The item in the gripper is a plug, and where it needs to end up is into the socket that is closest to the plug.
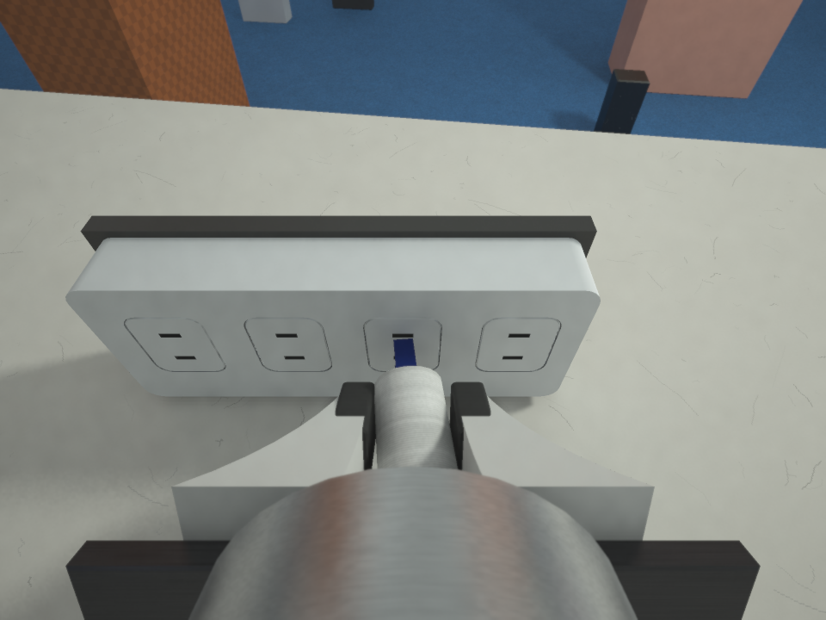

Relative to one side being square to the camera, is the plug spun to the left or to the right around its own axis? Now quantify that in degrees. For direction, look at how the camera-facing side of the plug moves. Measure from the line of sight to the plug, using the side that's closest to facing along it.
3 degrees right
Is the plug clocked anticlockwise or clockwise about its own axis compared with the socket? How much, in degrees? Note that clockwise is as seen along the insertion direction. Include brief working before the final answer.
Across its tip, its midline runs from (394,353) to (413,352)
Matched to the socket, that would run from (394,353) to (413,352)
So it's rolled about 0°
Final answer: 0 degrees
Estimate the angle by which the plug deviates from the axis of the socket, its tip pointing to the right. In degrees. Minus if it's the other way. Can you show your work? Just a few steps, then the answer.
Tip at (403,353)
30 mm back along its center line: (412,432)
If it were straight, that would be at (402,439)
The difference has a component of 10.1 px to the right
At about 3.51 px/mm, that's 10.1 / 3.51 = 2.9 mm
Its back end leans asin(2.9 / 30) = 6° that way, so its tip points to the left
Final answer: -6
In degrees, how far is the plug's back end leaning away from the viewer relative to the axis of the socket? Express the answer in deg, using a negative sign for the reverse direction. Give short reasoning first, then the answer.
If it were straight, the plug would be seen about 55° from end-on
It's seen about 48° from end-on
Its back end leans 55 - 48 = 7° toward the viewer, so its tip points away from the viewer
Final answer: -7
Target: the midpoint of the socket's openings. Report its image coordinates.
(403,346)
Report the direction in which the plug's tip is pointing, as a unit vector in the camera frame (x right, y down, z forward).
[-0.10, -0.67, 0.73]
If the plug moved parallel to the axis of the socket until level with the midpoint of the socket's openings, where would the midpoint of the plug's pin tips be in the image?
(403,346)
